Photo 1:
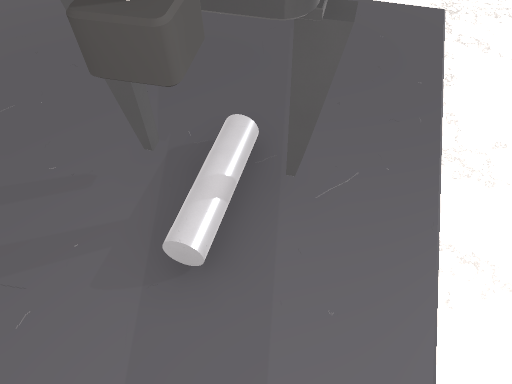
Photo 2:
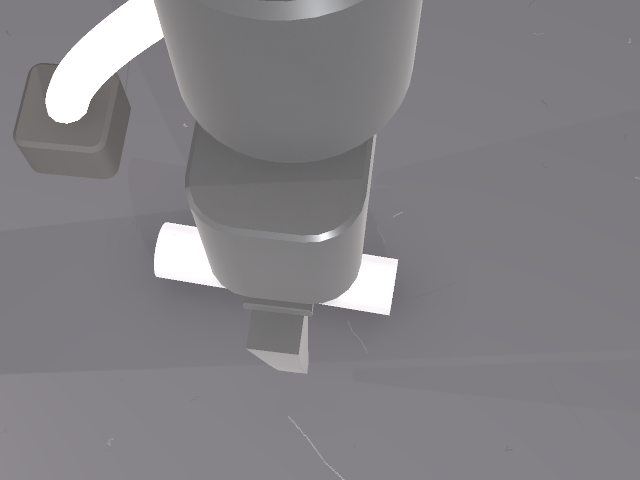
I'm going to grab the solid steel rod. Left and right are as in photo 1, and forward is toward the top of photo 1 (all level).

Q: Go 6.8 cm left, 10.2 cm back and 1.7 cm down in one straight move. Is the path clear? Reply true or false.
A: true
